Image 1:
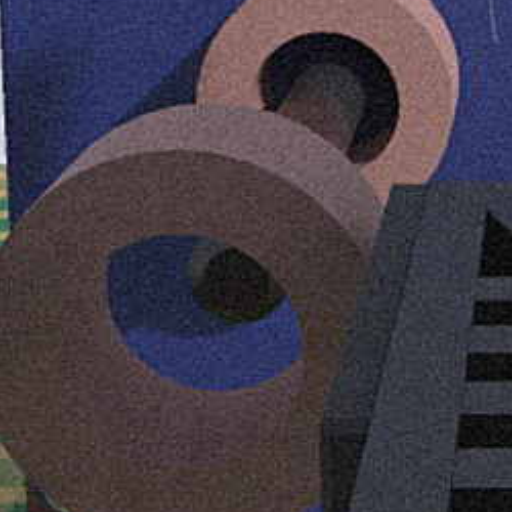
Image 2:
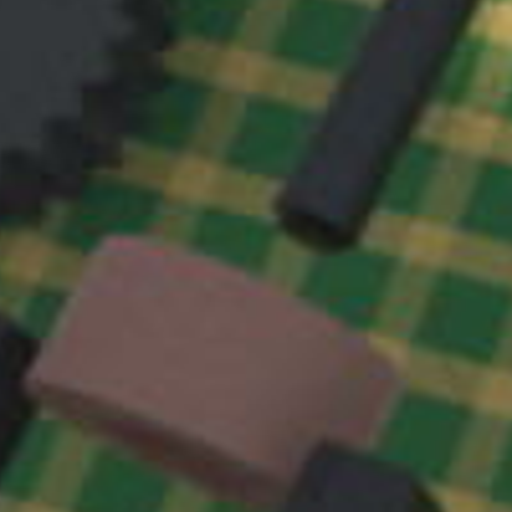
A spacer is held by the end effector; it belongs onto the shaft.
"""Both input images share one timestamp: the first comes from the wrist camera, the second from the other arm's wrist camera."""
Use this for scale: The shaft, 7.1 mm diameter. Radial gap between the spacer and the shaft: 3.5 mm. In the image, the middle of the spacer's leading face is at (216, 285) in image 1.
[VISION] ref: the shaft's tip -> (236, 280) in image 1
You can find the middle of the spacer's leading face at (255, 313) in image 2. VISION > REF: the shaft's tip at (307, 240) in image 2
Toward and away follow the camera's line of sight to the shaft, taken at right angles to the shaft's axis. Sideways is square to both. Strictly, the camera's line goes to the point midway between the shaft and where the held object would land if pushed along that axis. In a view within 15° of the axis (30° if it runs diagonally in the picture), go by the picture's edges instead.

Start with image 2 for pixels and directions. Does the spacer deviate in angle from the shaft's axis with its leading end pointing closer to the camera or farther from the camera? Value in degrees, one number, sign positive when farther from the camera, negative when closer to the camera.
0.0
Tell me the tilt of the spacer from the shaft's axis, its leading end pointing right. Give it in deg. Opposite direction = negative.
0.0
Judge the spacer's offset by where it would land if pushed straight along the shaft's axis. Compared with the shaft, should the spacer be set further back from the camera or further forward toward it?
Further back
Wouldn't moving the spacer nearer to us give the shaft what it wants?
No
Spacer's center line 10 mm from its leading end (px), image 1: (187, 339)
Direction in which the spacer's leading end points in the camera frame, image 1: [-0.01, -0.15, 0.99]
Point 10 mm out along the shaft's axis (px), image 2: (246, 356)
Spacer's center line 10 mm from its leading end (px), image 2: (192, 434)
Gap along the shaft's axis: 7 mm
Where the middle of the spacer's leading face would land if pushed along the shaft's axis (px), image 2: (299, 230)
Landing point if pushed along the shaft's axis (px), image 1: (234, 251)
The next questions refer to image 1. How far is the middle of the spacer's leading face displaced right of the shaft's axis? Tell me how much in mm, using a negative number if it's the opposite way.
-1
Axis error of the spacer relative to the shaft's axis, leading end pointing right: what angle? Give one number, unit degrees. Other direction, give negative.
0.0
